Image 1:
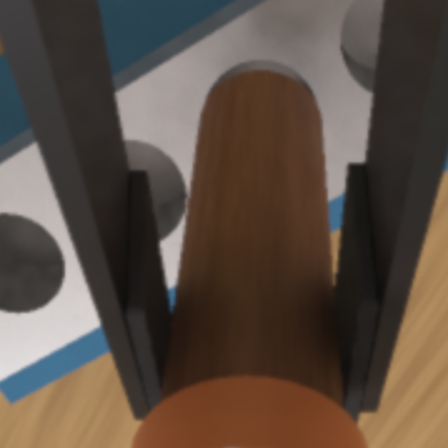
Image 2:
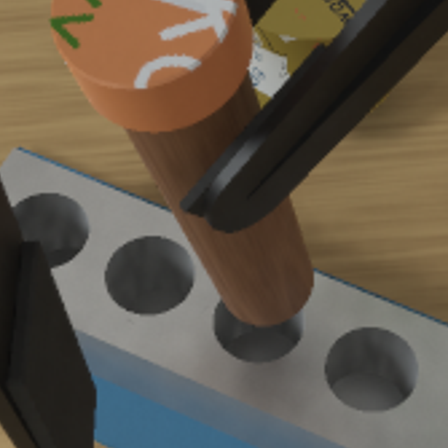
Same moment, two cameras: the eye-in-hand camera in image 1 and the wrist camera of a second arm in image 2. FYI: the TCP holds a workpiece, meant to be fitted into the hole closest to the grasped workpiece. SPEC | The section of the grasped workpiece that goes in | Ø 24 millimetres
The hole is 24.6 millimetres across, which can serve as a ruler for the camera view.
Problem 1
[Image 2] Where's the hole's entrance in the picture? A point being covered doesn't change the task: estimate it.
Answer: [258, 321]
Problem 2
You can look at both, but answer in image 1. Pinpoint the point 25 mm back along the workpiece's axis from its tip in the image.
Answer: [258, 189]
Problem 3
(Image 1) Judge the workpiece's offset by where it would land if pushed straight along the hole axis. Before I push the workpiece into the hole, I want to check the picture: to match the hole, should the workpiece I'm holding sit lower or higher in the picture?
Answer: lower
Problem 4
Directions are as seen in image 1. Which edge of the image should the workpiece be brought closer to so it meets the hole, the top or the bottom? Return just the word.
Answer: bottom
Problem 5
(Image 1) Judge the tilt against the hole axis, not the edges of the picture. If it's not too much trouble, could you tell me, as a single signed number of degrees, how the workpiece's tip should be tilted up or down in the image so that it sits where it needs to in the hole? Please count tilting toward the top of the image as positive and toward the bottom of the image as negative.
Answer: -10.8°
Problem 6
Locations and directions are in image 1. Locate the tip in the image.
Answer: [260, 126]
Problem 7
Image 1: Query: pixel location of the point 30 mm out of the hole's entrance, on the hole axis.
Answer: [257, 161]
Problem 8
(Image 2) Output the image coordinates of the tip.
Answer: [267, 283]
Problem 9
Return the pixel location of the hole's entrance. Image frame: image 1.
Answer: [260, 119]
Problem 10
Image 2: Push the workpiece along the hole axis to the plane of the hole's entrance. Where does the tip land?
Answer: [269, 316]
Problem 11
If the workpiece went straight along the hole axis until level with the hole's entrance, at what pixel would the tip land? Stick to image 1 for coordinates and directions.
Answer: [262, 104]
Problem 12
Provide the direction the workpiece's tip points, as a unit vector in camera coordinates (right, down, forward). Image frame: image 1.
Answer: [0.02, -0.64, 0.77]
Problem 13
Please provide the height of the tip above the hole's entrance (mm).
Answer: 17.2
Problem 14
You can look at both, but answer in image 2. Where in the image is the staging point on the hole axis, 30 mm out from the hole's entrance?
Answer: [254, 262]
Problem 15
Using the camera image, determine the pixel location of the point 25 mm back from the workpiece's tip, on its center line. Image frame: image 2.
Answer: [248, 239]
